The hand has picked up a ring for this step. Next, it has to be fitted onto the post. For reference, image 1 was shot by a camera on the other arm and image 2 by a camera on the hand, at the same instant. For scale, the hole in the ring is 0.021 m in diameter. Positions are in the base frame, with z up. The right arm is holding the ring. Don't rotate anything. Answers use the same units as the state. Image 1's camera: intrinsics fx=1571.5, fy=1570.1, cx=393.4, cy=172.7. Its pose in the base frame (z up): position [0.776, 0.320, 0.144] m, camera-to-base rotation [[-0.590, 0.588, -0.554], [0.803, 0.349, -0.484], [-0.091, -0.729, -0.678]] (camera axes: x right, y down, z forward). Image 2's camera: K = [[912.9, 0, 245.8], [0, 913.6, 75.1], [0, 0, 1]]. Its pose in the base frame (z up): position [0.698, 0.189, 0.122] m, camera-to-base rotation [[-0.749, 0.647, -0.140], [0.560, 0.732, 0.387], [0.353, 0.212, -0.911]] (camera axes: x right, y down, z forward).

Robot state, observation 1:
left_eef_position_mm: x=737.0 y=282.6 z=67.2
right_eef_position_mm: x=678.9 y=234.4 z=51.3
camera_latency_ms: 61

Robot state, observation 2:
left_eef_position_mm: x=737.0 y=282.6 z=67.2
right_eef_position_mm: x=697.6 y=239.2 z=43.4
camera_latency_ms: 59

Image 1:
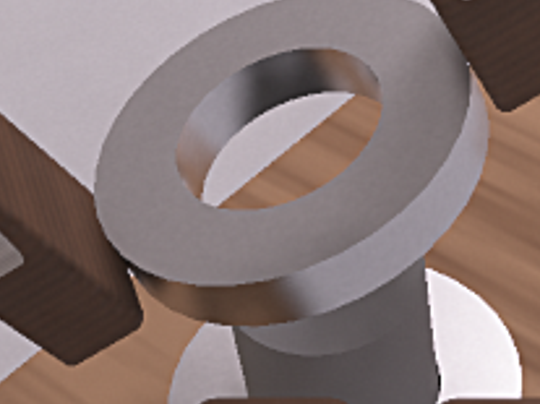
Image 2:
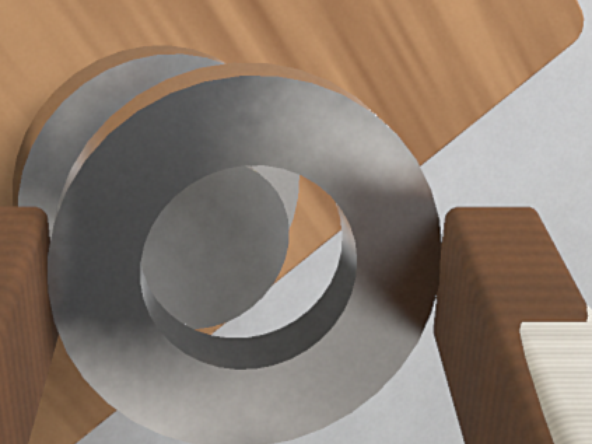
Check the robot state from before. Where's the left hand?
x=737.0 y=282.6 z=67.2
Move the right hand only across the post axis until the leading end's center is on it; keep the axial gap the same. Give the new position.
x=700.6 y=242.7 z=43.4
